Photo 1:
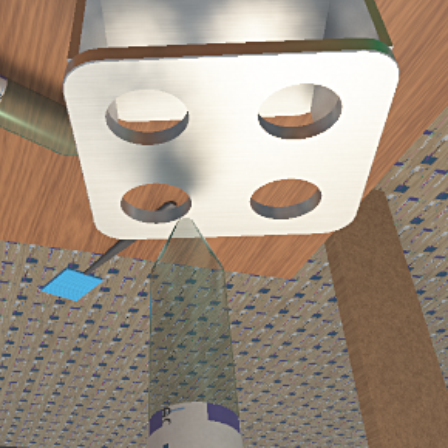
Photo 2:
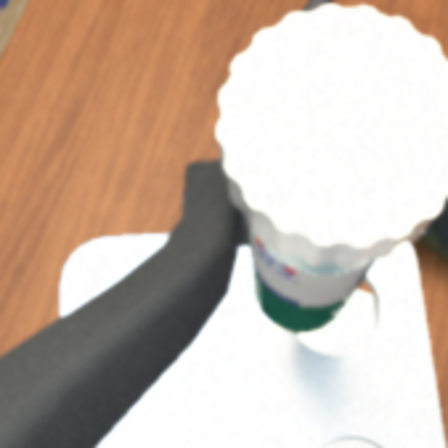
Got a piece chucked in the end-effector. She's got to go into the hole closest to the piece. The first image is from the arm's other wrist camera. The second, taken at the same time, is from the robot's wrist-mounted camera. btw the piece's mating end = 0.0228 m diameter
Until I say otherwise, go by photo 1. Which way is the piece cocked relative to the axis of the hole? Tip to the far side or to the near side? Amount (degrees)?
10° to the far side
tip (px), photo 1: (185, 223)
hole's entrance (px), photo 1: (156, 204)
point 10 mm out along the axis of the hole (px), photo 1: (155, 230)
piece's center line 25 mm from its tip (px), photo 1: (188, 287)
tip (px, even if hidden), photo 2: (297, 296)
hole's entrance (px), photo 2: (334, 306)
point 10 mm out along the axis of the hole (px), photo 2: (337, 293)
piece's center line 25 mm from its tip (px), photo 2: (302, 279)
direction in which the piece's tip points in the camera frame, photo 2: [-0.01, 0.33, 0.94]
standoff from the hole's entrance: 7.4 mm
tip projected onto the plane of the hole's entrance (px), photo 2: (296, 306)
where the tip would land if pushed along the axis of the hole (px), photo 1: (184, 204)
